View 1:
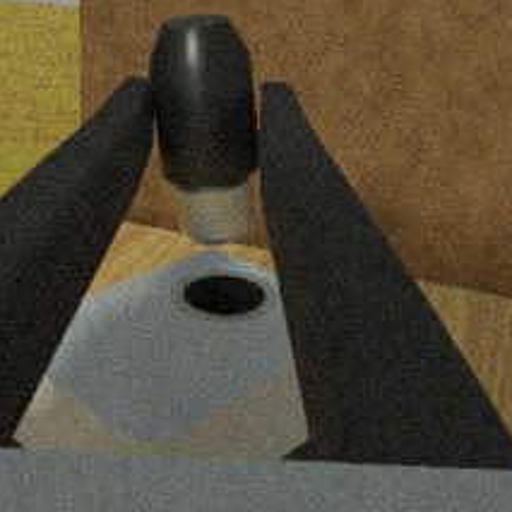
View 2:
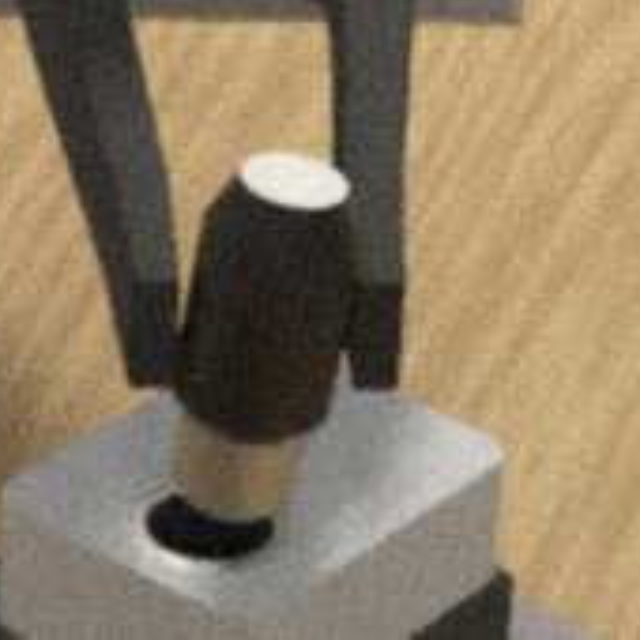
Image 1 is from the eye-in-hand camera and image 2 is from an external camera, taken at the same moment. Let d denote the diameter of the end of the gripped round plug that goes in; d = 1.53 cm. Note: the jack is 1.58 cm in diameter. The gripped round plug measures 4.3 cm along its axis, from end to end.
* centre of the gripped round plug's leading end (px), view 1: [218, 233]
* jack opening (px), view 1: [224, 294]
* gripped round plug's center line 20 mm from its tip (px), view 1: [208, 137]
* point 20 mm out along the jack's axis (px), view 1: [227, 196]
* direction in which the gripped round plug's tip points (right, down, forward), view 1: [0.10, 0.96, 0.26]
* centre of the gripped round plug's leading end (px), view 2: [229, 497]
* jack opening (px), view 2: [209, 525]
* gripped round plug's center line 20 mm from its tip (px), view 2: [259, 350]
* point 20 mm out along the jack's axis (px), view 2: [217, 382]
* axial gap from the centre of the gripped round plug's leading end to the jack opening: 9.1 mm
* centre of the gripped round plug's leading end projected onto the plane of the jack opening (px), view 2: [226, 562]
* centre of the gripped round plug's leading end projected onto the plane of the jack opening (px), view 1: [217, 274]

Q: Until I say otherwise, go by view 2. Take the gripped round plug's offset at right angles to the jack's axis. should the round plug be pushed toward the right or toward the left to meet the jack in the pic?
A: toward the left

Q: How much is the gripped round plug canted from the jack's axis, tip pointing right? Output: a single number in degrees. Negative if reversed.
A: -7

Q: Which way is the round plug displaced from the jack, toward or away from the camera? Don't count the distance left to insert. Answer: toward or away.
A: toward

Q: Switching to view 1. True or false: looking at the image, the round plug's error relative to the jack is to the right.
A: False

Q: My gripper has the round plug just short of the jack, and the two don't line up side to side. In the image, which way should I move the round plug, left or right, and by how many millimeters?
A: Right, 1.4 mm

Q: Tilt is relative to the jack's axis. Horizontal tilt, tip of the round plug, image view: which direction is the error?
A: Right

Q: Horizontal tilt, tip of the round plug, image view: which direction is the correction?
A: Left
